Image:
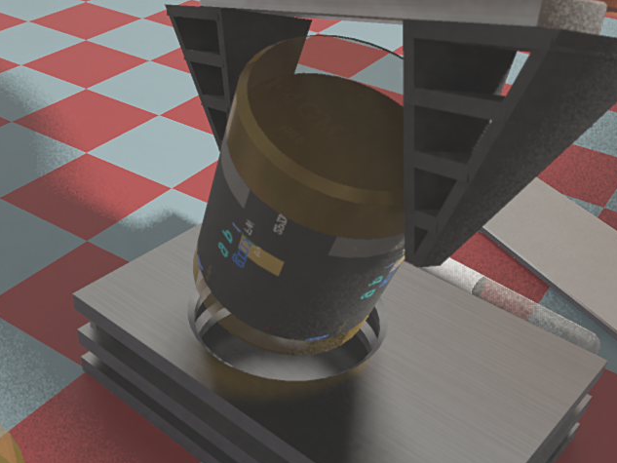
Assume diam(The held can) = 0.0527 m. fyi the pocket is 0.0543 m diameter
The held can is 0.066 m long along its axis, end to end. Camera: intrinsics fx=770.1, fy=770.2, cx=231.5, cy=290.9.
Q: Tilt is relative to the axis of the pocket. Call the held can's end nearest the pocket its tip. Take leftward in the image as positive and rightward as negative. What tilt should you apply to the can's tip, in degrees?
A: -11°
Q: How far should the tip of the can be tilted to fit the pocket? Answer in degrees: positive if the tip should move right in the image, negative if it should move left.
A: +11°
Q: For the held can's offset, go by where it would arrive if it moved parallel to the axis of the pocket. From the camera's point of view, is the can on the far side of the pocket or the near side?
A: The far side
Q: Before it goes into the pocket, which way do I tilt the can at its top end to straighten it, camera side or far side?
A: Far side
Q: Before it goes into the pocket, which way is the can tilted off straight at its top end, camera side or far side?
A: Camera side
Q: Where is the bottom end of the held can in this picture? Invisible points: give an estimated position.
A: [282, 279]
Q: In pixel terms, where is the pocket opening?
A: [287, 310]
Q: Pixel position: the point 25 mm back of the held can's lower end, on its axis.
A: [305, 224]
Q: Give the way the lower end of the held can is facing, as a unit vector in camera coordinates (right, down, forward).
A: [-0.19, 0.56, 0.81]
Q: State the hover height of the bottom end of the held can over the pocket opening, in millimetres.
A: 8.3
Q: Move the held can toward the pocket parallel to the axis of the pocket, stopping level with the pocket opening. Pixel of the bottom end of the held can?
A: [280, 301]
